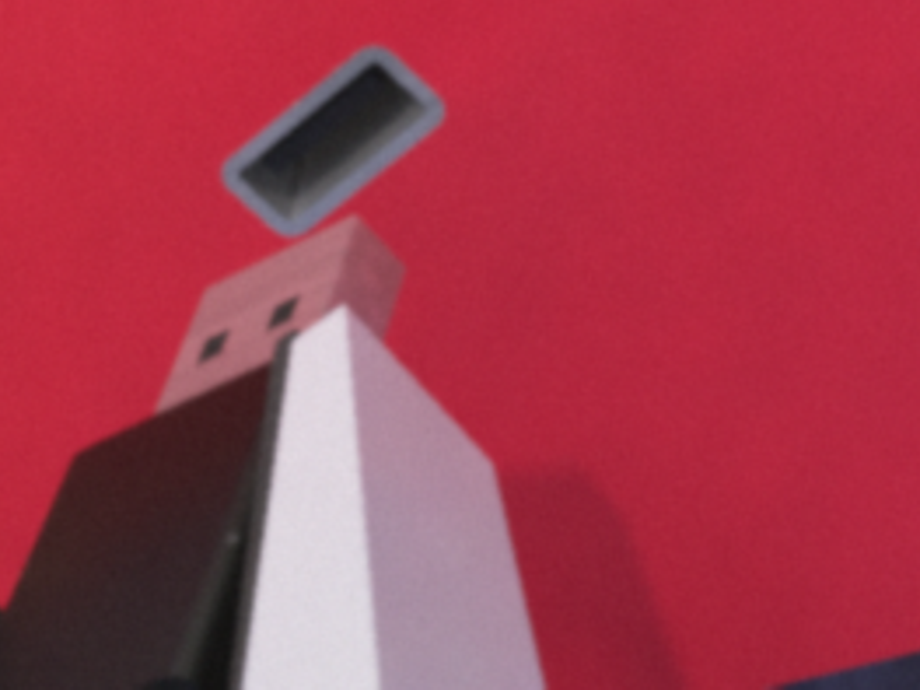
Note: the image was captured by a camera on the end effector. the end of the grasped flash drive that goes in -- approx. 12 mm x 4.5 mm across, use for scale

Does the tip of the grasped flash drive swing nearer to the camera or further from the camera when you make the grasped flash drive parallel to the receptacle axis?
Further
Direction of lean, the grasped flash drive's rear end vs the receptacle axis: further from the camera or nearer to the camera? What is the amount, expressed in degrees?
Further, 10 deg
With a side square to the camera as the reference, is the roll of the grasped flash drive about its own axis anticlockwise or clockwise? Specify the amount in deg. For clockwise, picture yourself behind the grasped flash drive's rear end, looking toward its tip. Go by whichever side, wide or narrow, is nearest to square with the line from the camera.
Clockwise, 33 deg
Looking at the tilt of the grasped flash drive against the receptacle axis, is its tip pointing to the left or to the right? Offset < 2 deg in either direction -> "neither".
Right
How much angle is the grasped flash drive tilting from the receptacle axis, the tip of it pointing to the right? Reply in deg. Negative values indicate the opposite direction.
7
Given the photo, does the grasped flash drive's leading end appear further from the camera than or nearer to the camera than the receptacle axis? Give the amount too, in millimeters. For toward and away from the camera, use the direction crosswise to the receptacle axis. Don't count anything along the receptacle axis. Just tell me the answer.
0.0 mm
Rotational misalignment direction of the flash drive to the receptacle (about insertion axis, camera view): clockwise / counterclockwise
clockwise
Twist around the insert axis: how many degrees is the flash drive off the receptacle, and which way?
5°, clockwise
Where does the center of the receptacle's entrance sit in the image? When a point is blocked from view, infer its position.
x=332, y=142
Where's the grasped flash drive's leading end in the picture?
x=305, y=277
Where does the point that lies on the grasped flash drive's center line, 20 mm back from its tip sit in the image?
x=188, y=596
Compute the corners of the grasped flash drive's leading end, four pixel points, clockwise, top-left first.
x=204, y=287, x=356, y=210, x=409, y=266, x=255, y=340
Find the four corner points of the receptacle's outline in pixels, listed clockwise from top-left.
x=235, y=174, x=375, y=58, x=430, y=110, x=289, y=224
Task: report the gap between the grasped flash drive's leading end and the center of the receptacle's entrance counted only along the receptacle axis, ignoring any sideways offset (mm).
12.5 mm
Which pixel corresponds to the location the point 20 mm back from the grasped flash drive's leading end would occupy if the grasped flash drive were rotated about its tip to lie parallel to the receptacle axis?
x=248, y=558
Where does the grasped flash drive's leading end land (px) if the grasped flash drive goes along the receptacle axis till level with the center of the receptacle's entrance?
x=332, y=142
